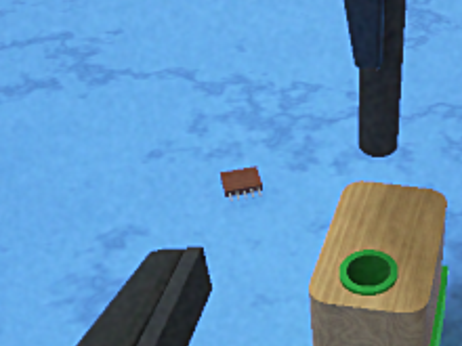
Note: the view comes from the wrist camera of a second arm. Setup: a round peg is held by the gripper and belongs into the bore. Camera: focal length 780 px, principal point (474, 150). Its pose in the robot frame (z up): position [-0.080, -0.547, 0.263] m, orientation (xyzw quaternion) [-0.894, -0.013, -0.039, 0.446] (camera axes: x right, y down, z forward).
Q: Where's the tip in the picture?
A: (378, 145)
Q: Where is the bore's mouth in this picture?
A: (368, 270)
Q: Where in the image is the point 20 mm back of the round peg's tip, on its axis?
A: (379, 102)
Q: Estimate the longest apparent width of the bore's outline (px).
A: 44
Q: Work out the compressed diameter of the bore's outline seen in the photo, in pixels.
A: 32
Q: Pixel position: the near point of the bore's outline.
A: (368, 286)
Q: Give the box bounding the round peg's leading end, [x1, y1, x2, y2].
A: [361, 134, 394, 157]
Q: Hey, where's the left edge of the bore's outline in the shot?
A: (346, 270)
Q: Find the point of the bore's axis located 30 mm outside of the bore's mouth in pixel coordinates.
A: (368, 201)
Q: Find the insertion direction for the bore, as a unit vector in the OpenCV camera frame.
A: [-0.08, 0.80, 0.60]
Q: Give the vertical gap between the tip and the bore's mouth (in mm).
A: 25.6
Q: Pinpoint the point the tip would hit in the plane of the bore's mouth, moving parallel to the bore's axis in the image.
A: (377, 201)
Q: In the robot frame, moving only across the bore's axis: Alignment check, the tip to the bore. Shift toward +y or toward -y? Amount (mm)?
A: 34.7 mm -y
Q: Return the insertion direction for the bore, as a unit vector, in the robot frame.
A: [0.00, 0.00, -1.00]
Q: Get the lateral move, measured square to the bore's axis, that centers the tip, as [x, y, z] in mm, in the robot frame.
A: [0.1, -34.7, 0.0]
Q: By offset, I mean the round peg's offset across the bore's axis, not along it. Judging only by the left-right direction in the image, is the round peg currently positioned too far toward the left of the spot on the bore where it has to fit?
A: No
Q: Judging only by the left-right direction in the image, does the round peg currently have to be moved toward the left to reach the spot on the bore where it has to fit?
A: Yes
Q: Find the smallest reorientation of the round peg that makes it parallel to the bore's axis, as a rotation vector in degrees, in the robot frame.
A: [-7, -2, 0]
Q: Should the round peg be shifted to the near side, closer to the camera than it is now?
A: Yes
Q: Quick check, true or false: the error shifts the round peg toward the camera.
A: False
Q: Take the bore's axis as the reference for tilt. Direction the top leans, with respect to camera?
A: Toward the camera.
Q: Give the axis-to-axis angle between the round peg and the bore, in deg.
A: 7
